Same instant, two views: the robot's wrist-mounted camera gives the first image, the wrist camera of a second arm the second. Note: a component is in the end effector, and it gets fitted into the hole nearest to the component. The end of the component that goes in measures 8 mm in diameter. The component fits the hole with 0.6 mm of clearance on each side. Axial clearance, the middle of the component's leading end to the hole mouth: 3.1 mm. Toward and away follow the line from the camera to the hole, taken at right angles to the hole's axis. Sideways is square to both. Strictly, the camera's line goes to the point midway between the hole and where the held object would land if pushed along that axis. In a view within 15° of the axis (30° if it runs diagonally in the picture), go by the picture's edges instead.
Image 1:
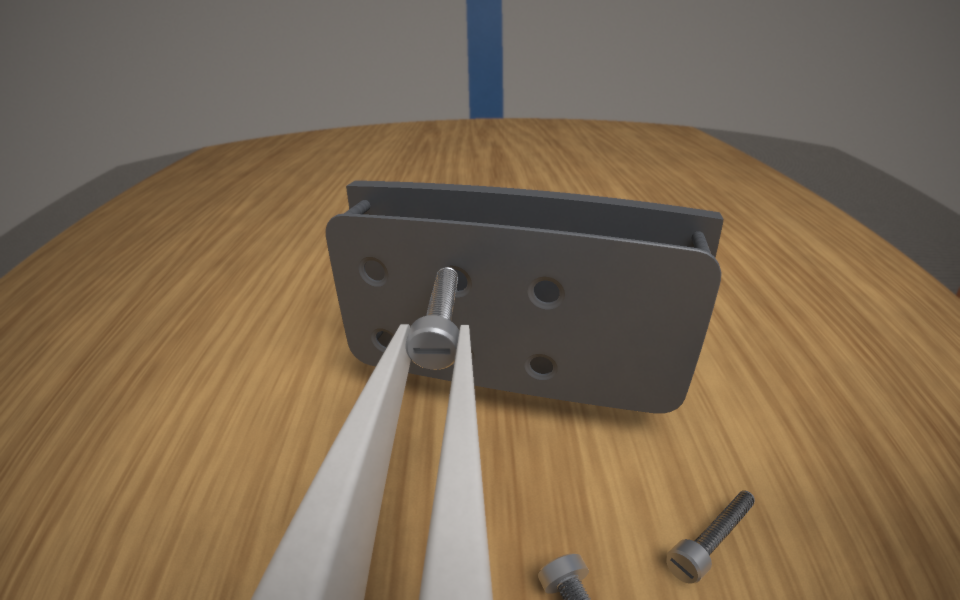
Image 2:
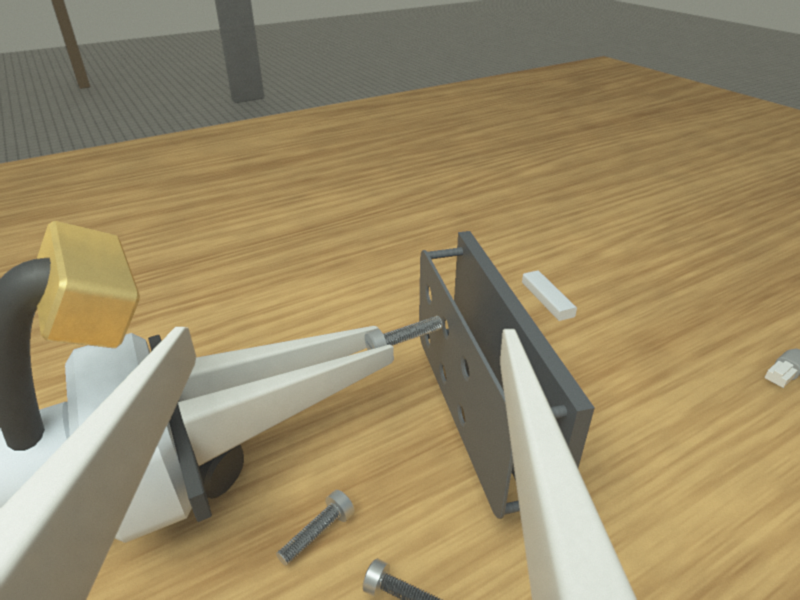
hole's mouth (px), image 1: (454, 281)
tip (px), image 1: (447, 276)
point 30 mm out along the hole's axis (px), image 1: (423, 328)
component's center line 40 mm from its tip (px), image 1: (432, 347)
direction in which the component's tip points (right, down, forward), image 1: [0.05, -0.55, 0.84]
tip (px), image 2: (439, 322)
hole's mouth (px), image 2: (445, 328)
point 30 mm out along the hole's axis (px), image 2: (391, 336)
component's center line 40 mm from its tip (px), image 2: (372, 345)
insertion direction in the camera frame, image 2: [0.97, -0.14, 0.19]
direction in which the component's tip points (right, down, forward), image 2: [0.89, -0.28, 0.36]
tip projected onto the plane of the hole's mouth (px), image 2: (444, 321)
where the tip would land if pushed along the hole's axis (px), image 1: (450, 272)
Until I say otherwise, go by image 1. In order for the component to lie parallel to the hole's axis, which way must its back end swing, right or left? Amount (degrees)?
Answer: left, 12°
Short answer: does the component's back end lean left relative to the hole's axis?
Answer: no
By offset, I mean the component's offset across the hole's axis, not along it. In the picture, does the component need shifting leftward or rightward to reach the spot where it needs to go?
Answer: It needs shifting rightward.
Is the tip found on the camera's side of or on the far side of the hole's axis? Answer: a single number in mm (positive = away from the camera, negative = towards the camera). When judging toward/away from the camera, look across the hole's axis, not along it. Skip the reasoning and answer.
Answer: -2.3
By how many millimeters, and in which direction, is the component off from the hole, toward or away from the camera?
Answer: 2.3 mm toward the camera
